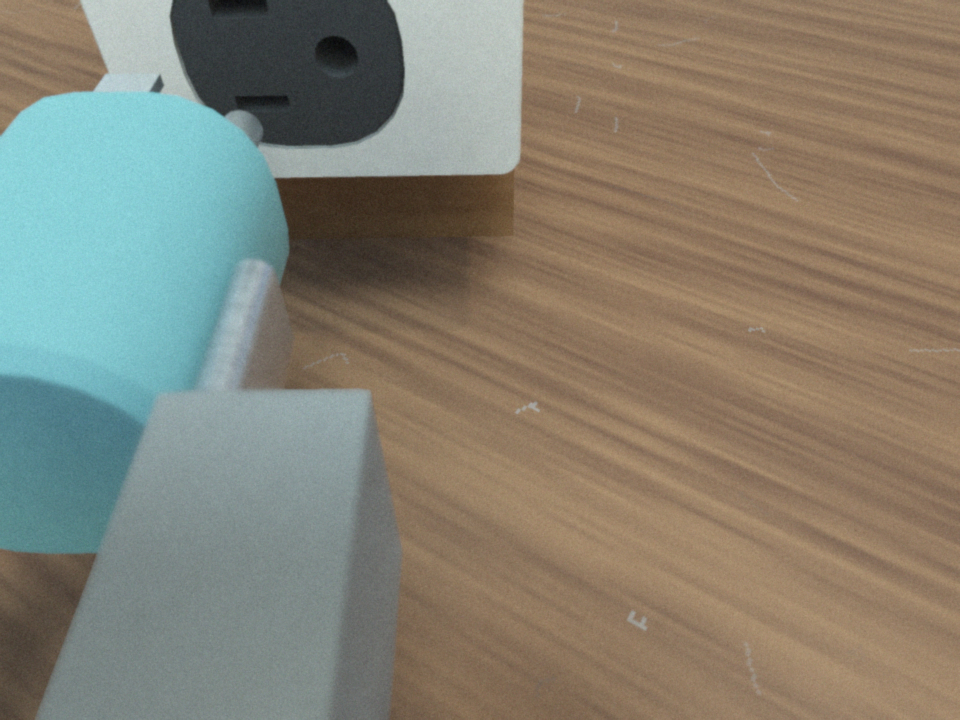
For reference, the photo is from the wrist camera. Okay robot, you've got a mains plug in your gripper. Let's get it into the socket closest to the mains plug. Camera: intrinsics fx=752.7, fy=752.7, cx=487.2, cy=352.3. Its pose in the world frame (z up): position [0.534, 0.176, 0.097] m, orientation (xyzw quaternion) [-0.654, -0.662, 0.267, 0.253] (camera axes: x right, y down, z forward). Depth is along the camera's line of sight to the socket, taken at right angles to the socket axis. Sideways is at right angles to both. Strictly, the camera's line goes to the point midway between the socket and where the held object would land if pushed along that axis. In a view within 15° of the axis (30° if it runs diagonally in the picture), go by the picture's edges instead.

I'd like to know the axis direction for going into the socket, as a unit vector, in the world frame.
[-1.00, -0.02, 0.00]
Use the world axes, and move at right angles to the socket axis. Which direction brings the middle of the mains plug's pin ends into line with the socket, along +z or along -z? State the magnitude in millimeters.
+z, 3.3 mm
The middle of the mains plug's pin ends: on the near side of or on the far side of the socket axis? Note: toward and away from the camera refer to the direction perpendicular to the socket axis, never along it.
far side
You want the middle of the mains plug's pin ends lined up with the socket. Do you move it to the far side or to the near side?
near side
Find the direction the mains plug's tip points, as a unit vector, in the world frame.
[-1.00, -0.02, 0.00]
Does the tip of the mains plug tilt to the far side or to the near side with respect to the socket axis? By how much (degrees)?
0°
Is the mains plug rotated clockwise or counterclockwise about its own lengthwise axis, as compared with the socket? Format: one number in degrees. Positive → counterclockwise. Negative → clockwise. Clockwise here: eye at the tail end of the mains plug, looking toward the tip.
0
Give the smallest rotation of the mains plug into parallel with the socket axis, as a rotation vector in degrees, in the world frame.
[0, 0, 0]
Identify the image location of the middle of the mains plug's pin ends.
(196, 126)
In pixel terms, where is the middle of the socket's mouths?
(291, 57)
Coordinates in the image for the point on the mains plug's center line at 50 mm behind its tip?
(27, 466)
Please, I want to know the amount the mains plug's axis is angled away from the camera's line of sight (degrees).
36°
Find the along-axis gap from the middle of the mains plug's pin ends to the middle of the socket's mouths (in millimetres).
11.0 mm
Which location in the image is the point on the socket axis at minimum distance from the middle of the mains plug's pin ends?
(275, 100)
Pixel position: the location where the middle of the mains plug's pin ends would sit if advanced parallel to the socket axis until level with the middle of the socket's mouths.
(217, 83)
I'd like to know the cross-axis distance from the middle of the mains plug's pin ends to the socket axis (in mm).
10.9 mm
